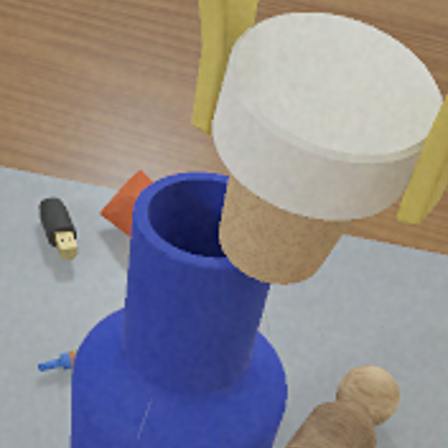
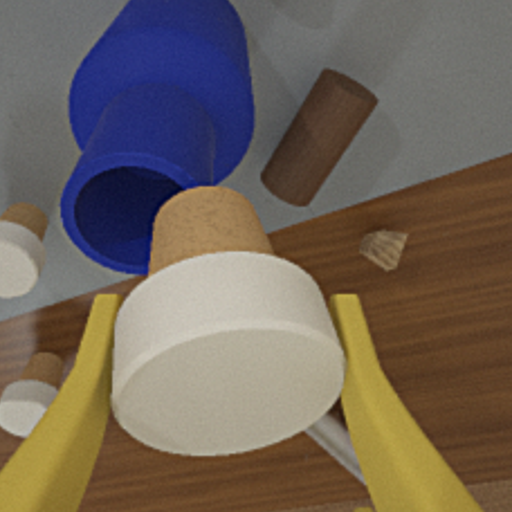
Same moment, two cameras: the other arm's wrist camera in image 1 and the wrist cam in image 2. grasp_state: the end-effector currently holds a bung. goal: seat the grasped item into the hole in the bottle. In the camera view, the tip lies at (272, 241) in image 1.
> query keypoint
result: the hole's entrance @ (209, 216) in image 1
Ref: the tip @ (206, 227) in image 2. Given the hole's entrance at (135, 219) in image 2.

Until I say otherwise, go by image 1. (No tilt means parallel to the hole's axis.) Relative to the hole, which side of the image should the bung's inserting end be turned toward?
Right

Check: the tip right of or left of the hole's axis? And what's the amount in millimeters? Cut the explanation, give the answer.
right, 15 mm

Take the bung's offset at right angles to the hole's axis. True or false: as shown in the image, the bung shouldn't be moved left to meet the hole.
False

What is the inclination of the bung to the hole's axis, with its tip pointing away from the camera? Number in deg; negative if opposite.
8

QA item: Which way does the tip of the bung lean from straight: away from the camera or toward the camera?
The tip leans 8° away from the camera.

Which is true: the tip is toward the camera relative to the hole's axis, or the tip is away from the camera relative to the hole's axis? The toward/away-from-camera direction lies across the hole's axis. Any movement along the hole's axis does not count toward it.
toward

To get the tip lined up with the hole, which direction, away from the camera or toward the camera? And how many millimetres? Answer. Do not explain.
away, 7 mm

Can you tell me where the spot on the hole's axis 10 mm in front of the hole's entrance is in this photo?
(215, 180)

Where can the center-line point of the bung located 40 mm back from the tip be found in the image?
(333, 94)

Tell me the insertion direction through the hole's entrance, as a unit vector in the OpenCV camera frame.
[-0.09, 0.63, 0.77]

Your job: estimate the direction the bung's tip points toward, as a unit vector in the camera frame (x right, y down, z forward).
[-0.15, 0.50, 0.85]

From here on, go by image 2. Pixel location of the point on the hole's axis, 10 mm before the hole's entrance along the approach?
(128, 245)

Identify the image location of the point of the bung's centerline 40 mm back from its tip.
(230, 382)

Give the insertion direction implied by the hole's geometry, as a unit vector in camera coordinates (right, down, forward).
[0.00, -0.52, 0.85]

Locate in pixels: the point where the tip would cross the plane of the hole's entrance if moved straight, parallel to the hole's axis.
(206, 222)

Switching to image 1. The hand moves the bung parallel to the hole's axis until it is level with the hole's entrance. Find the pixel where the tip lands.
(270, 248)

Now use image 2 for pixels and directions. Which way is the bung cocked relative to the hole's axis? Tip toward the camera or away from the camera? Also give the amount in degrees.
toward, 4°

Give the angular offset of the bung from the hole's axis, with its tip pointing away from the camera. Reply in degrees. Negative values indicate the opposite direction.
-4
